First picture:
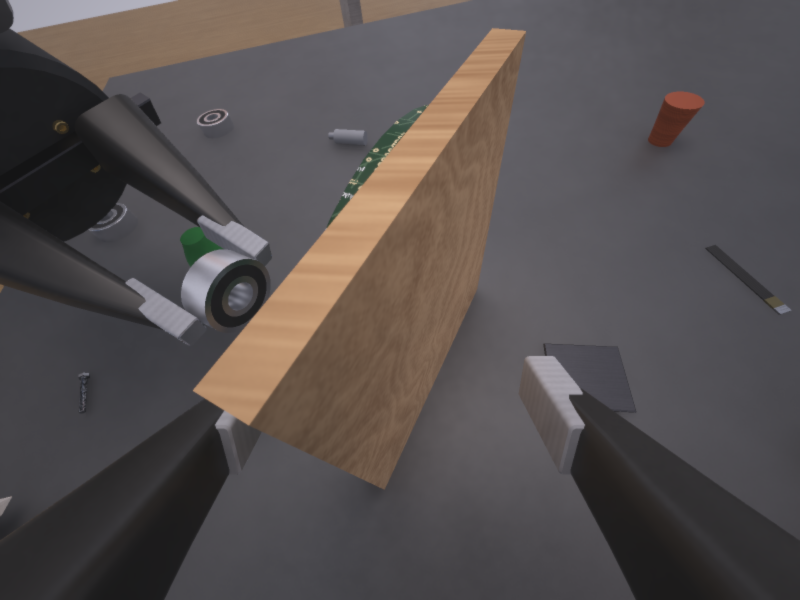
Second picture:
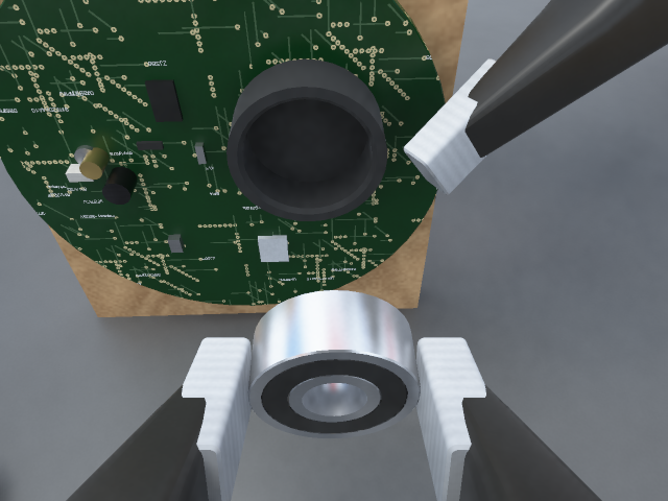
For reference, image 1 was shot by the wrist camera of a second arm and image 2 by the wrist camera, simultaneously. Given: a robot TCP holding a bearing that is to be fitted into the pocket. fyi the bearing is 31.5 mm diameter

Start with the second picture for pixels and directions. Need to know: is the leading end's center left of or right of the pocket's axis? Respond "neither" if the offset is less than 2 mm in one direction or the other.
Right
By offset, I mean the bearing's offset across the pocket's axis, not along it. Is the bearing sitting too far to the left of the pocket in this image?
No
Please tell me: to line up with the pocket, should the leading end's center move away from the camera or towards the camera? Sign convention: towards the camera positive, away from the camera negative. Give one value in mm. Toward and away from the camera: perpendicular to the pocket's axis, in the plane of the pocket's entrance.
12.1
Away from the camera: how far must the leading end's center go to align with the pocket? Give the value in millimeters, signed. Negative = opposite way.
-12.1
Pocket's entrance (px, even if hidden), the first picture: (332, 310)
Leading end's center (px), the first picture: (241, 296)
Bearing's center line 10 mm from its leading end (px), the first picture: (223, 288)
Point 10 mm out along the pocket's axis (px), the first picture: (308, 300)
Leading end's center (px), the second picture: (332, 341)
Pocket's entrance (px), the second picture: (307, 161)
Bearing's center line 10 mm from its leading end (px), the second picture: (334, 386)
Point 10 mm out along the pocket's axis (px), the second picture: (307, 186)
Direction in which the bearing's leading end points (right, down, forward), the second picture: [-0.03, -0.70, 0.71]
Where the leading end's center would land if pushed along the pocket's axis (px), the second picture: (328, 199)
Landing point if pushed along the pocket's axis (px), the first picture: (333, 338)
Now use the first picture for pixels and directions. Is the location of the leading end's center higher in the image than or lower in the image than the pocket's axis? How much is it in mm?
Lower, 8.6 mm
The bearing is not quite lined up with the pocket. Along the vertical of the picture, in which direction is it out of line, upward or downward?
Downward
